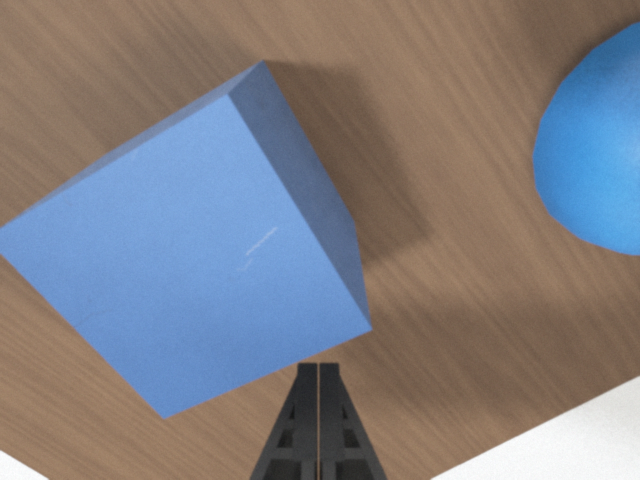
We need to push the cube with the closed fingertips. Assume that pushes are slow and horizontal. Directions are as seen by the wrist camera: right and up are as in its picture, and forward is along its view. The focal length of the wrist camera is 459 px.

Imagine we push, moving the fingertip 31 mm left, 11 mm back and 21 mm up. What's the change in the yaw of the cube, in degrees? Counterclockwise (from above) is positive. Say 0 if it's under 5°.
-25

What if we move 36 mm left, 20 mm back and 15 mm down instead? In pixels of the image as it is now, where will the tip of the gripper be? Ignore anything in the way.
(171, 460)

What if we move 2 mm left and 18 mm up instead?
(312, 313)

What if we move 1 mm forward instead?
(318, 374)
